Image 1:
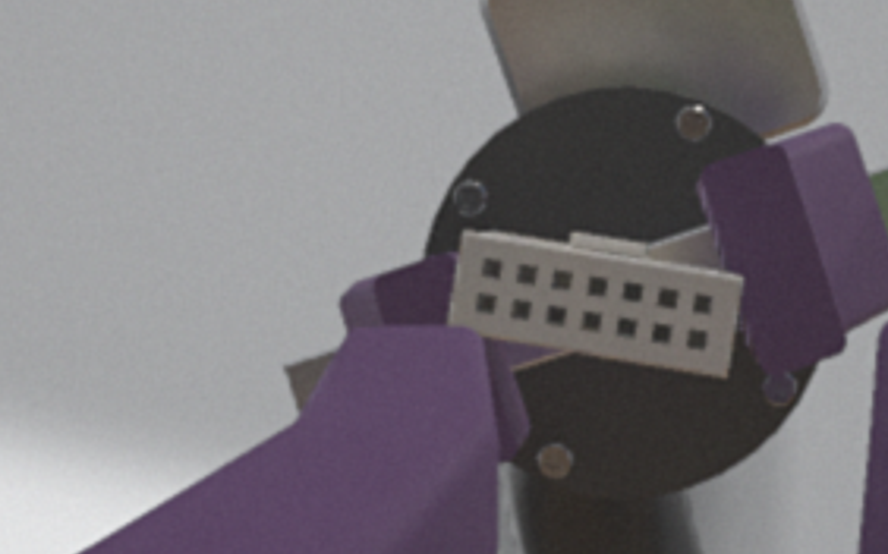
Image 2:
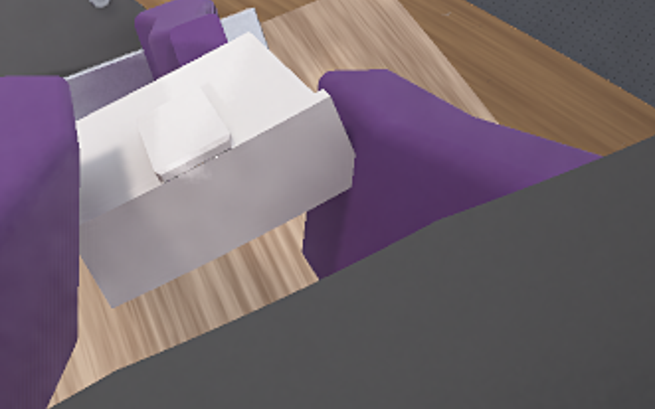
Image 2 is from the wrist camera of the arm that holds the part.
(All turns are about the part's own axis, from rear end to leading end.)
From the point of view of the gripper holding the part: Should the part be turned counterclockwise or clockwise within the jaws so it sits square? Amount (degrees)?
28° clockwise
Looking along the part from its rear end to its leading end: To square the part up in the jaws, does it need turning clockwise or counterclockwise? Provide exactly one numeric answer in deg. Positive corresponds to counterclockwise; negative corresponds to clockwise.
-28
